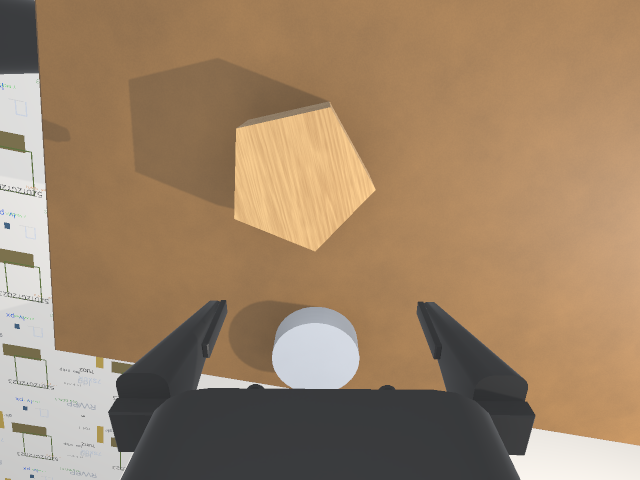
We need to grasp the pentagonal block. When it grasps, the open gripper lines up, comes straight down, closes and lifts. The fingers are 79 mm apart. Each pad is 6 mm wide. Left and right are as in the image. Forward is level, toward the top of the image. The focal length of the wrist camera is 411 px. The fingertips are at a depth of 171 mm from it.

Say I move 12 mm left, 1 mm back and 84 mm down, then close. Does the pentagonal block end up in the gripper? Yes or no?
No

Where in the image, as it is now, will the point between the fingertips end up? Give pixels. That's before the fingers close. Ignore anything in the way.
(302, 232)

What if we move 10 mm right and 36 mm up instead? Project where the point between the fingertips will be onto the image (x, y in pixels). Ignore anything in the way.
(352, 363)

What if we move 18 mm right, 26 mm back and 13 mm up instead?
(365, 379)

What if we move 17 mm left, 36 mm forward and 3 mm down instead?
(278, 223)

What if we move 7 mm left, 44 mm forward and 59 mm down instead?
(307, 168)

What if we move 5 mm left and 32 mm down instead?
(312, 270)

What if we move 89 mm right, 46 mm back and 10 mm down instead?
(506, 378)

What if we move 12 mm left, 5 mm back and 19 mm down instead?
(295, 293)

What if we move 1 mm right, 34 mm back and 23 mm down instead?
(323, 339)
